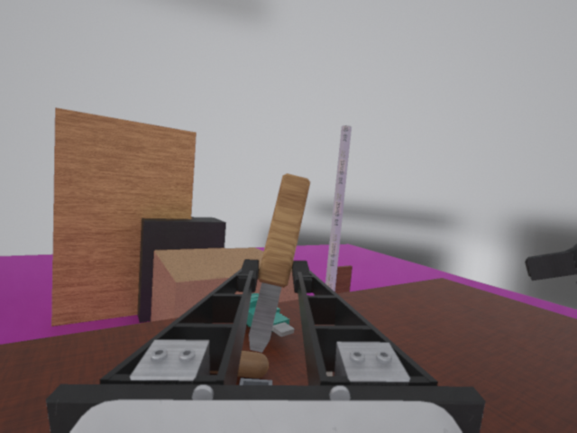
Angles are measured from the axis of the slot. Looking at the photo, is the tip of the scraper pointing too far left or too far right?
It's pointing too far left.
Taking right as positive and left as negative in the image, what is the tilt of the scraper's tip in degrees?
-9°
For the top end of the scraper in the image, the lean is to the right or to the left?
right
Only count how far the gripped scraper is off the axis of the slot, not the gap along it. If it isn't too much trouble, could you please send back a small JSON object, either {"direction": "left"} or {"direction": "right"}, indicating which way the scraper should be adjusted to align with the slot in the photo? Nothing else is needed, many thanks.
{"direction": "right"}
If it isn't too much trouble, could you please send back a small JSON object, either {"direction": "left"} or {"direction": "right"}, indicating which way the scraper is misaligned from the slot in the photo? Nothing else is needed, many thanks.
{"direction": "left"}
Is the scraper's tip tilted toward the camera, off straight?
Yes.
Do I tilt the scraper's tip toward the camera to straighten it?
No.
